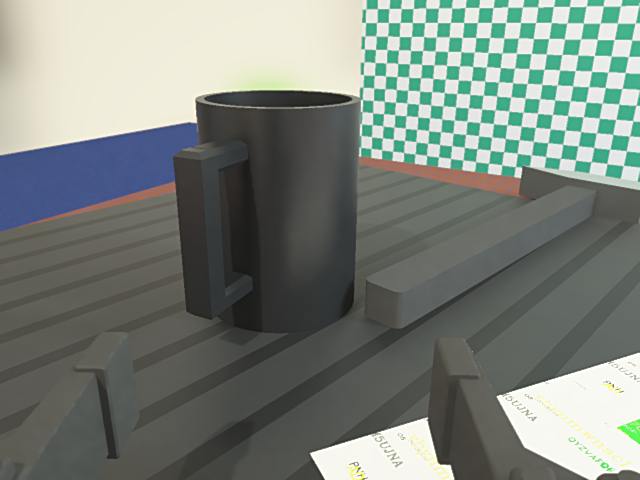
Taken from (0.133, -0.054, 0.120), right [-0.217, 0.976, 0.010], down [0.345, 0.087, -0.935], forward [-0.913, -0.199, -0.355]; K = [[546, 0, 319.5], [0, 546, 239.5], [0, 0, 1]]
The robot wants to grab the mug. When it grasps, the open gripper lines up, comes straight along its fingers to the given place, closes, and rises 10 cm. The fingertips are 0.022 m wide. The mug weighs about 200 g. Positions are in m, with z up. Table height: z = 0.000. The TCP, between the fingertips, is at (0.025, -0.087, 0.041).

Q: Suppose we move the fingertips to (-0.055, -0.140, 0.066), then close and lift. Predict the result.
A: It's held firmly, and lifts cleanly.

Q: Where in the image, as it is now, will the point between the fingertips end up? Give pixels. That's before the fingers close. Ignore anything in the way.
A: (205, 182)

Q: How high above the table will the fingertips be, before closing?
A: 0.066 m

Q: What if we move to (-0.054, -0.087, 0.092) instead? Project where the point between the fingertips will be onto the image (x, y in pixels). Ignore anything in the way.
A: (344, 122)
